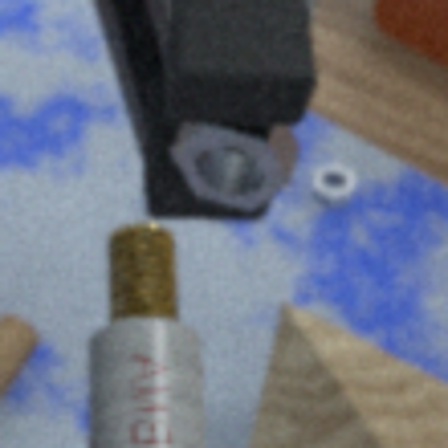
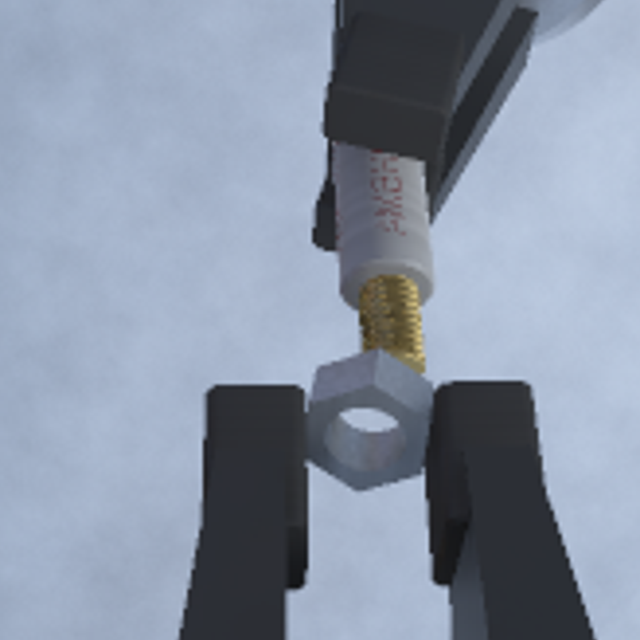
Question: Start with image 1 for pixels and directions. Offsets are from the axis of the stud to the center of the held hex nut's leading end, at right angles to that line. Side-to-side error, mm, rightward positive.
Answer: 10.7 mm
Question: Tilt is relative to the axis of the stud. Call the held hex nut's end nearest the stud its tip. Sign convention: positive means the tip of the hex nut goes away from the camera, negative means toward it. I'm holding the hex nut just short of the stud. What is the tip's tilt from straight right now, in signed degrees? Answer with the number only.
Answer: -12.9
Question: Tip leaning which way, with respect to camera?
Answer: Toward the camera.
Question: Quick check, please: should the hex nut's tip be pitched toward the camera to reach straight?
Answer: No
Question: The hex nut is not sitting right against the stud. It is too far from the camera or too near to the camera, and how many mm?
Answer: Too far from the camera, by 5.6 mm.
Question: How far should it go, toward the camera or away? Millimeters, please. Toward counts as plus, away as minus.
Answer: +5.6 mm
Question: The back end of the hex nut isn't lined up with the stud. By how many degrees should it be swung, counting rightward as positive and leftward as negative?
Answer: -17.9°
